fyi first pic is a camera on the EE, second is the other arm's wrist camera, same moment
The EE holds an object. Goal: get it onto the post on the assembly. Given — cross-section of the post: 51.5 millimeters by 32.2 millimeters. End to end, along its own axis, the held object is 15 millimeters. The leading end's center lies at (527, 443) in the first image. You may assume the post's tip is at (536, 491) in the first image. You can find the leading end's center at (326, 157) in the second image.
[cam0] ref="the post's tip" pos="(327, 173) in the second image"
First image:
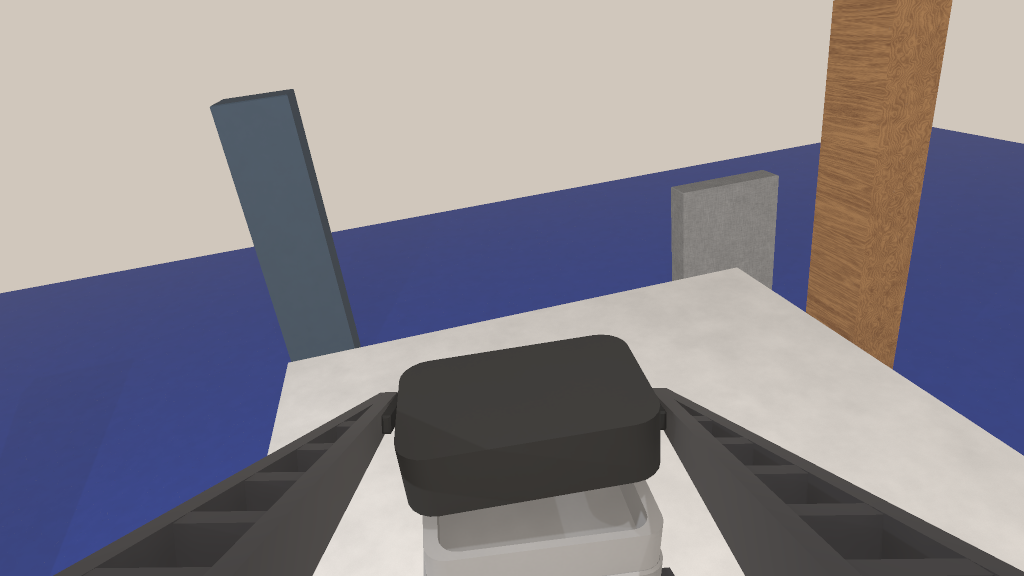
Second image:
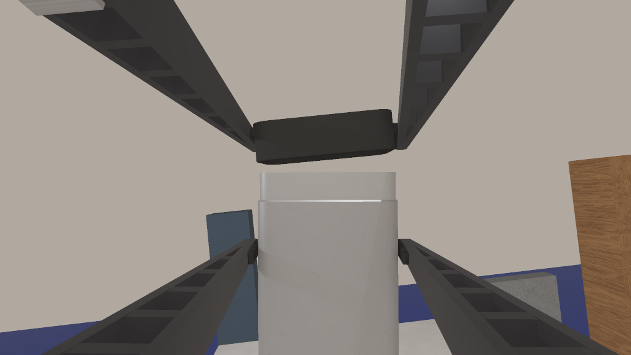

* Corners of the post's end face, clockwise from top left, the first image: (422, 456), (624, 435), (670, 532), (423, 564)
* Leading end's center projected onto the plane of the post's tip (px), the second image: (326, 173)
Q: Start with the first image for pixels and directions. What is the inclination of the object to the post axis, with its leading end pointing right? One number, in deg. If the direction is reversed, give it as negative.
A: 5
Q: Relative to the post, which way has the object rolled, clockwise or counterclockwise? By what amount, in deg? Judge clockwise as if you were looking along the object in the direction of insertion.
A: Clockwise, 1 degree
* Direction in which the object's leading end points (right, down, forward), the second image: [0.09, 1.00, -0.01]
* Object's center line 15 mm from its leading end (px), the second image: (322, 123)
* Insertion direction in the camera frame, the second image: [0.00, 1.00, -0.01]
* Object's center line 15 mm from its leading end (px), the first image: (520, 391)
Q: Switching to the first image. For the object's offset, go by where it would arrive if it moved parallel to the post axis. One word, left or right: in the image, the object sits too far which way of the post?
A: left
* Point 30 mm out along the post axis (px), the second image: (326, 100)
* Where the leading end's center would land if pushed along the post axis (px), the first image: (527, 465)
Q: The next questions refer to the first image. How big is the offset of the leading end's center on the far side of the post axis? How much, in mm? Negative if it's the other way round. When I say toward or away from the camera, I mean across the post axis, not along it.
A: 9
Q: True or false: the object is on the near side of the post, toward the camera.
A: False
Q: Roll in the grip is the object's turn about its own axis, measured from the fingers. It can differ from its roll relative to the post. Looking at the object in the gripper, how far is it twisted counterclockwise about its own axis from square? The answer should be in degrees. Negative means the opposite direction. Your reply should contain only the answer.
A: 7
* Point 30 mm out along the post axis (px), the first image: (535, 381)
